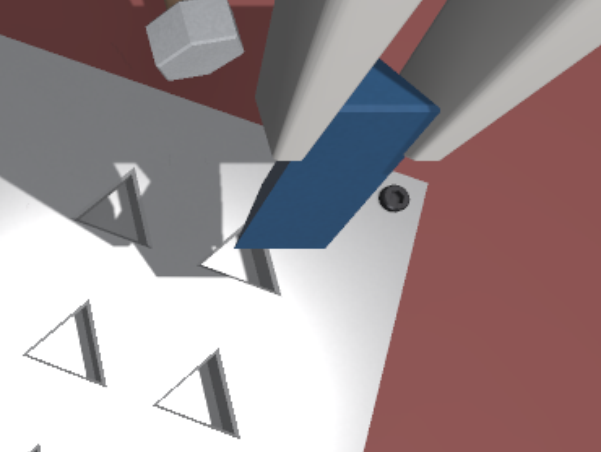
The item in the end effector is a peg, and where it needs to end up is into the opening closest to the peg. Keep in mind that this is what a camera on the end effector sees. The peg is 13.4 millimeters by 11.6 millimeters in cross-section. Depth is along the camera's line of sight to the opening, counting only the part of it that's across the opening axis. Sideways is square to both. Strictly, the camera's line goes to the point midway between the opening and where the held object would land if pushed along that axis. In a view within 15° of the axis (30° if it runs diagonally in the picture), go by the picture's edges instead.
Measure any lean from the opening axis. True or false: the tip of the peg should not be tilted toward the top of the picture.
False
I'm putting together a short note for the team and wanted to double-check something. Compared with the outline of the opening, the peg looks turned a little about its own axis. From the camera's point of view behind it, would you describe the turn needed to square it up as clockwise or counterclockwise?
Clockwise
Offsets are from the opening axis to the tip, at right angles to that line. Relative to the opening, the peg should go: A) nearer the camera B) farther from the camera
B
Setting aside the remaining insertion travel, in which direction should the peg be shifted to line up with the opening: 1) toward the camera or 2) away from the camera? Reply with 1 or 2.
2
